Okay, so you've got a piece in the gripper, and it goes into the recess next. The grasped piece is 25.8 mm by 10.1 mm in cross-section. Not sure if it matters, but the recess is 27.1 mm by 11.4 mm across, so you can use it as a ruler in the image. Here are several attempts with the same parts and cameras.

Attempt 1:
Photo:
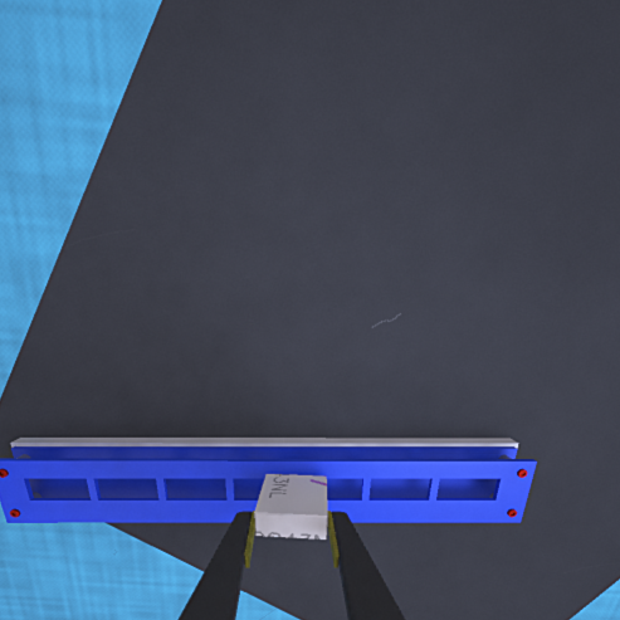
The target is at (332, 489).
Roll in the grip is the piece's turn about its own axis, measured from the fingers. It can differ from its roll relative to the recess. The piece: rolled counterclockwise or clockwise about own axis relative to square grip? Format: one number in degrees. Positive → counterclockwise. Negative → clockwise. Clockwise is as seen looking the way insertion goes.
0
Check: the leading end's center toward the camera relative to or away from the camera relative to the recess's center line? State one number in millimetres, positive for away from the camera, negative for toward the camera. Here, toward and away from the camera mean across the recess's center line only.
-5.8
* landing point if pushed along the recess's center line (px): (296, 482)

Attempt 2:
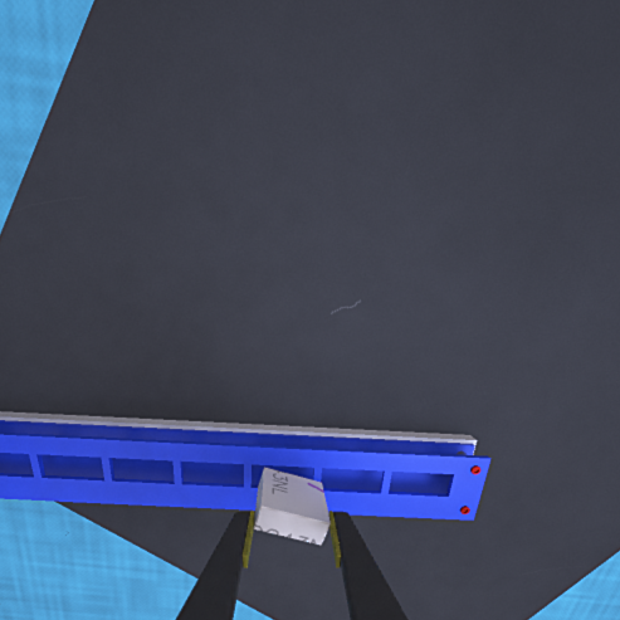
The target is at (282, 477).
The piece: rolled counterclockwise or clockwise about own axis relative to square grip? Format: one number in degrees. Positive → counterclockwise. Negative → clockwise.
-18
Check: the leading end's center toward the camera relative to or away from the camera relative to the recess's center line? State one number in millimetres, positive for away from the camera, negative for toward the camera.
+2.8
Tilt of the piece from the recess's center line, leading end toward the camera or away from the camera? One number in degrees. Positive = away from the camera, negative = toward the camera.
0
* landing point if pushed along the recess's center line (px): (289, 483)

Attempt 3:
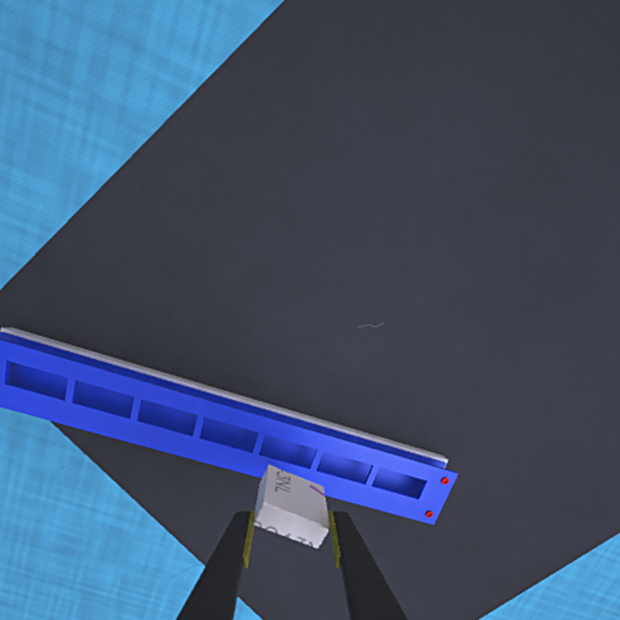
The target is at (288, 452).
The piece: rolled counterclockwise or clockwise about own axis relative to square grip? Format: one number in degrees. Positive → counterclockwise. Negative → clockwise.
-24
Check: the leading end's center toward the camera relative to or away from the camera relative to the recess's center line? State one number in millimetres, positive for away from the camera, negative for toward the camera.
+5.6
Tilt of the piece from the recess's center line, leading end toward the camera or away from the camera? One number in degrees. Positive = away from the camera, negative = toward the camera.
-4
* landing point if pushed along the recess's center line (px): (290, 462)

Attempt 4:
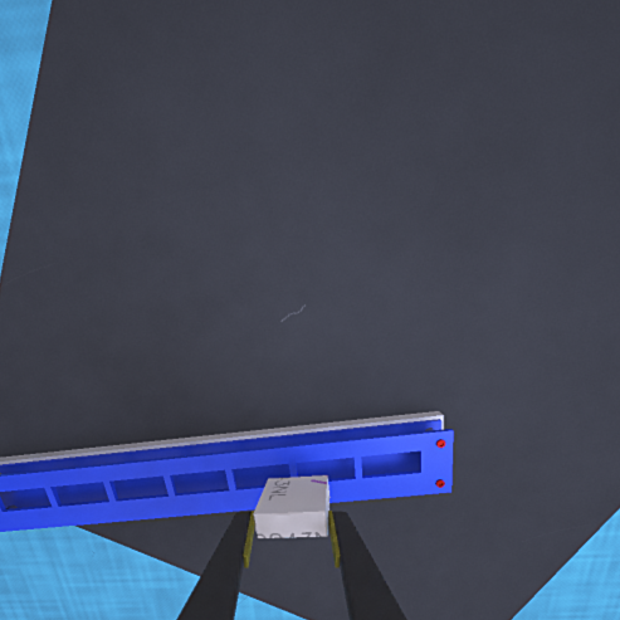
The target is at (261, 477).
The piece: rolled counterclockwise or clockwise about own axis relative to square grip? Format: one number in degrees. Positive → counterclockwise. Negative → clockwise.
+7
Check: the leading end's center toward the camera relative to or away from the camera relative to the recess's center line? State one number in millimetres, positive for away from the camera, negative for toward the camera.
-4.4
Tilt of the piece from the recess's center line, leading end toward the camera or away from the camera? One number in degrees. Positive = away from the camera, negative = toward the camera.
+2
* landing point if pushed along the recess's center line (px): (299, 473)

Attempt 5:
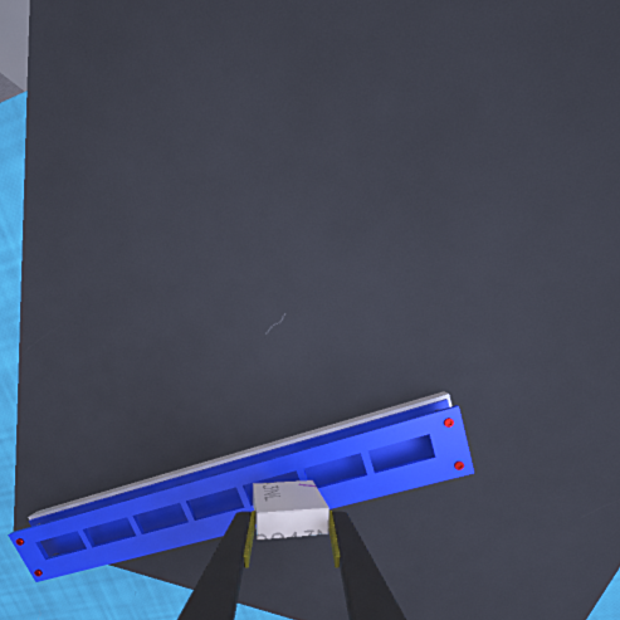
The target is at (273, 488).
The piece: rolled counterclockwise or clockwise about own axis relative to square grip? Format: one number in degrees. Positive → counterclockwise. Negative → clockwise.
0
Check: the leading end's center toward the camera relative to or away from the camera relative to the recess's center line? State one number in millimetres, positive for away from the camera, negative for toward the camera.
-5.0
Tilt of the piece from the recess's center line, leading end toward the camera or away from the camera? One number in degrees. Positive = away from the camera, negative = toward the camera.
+9
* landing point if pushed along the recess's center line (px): (285, 482)

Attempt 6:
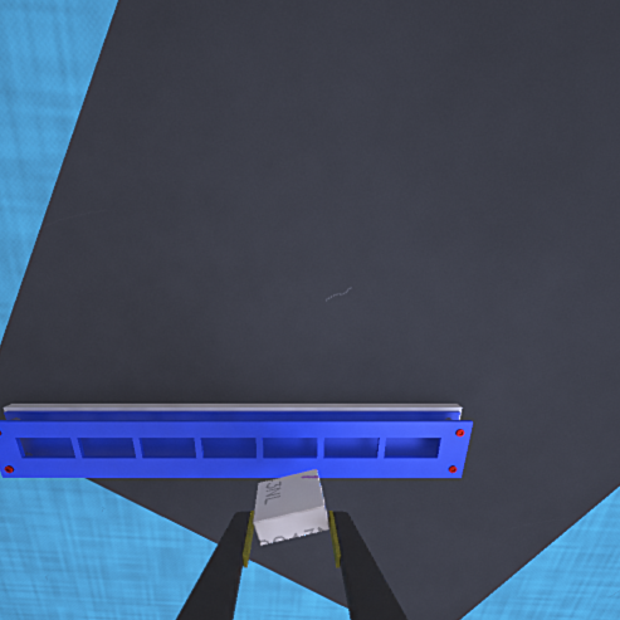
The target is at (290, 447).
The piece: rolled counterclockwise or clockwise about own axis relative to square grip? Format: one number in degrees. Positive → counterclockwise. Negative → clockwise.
+14
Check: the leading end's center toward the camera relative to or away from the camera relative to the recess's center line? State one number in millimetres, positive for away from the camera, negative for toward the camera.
+6.0
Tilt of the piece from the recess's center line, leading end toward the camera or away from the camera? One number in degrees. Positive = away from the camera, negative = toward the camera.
+3
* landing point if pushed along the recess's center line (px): (290, 458)

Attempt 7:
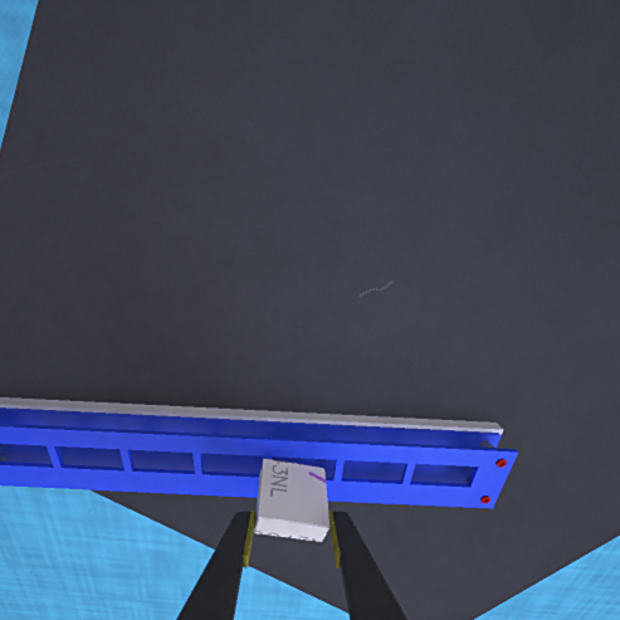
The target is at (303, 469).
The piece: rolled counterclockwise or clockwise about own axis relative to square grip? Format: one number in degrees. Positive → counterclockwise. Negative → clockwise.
-13
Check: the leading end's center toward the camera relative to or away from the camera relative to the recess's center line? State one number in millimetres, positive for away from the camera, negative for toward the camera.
-0.3
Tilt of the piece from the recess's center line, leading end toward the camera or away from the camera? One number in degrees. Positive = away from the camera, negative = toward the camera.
-10
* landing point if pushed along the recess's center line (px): (291, 468)

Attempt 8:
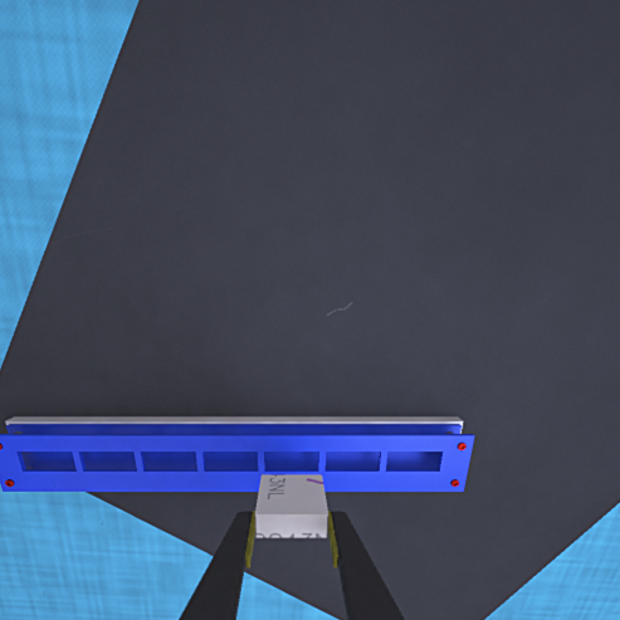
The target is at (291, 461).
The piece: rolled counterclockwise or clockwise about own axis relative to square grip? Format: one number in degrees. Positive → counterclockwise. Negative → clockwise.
0
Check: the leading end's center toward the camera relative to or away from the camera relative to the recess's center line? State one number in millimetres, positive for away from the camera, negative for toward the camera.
0.0
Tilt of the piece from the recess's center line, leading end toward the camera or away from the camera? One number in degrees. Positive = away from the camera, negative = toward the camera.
0
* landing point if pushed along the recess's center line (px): (291, 461)
